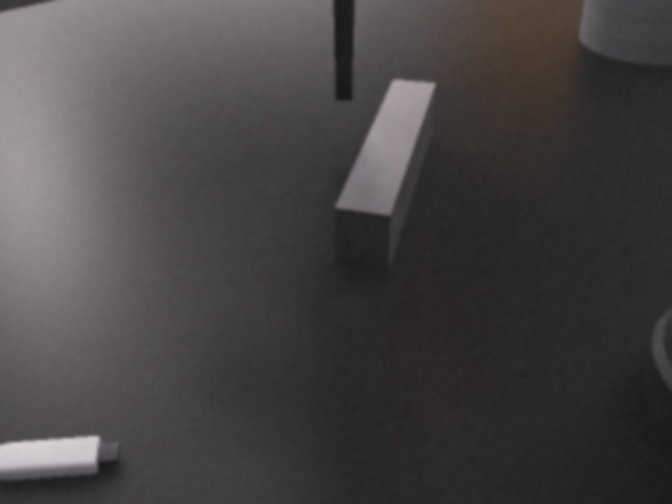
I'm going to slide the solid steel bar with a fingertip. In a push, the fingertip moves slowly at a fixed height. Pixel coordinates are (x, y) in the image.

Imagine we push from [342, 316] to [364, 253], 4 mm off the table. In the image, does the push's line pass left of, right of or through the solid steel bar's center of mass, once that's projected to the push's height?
Through it

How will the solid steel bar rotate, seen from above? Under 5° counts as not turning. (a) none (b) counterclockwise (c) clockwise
a
